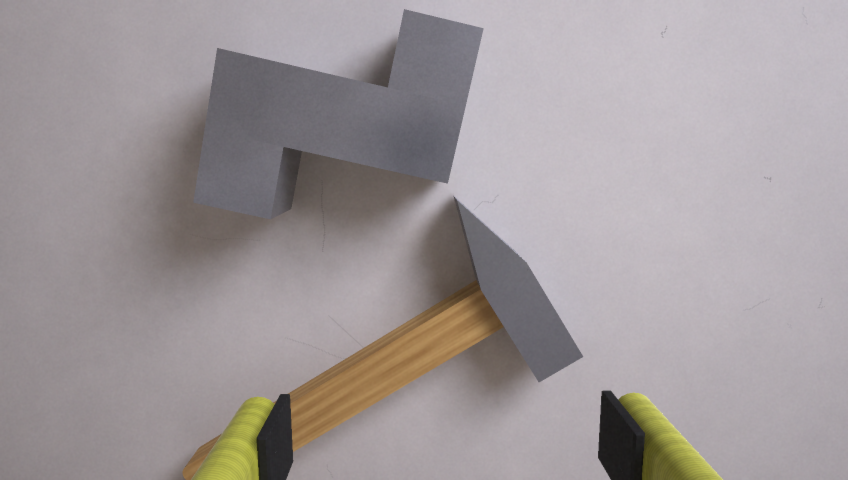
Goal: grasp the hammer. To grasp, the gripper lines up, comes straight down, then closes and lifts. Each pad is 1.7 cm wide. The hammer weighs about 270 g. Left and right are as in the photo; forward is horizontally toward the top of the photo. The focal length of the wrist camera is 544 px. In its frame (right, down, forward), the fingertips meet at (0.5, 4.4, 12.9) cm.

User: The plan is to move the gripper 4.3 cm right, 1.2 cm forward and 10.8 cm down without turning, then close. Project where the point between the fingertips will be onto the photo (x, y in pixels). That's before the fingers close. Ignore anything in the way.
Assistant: (532, 272)

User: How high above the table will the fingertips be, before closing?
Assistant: 0.9 cm

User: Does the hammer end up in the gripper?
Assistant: Yes

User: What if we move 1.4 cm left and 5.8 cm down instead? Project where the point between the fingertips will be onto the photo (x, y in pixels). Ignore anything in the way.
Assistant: (396, 340)

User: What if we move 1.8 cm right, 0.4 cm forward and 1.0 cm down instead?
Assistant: (515, 390)

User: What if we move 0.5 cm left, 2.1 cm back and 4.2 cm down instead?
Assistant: (421, 420)

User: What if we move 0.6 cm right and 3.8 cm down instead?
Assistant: (457, 363)

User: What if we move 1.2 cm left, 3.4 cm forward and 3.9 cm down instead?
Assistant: (399, 252)

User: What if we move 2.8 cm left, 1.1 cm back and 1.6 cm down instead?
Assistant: (340, 432)
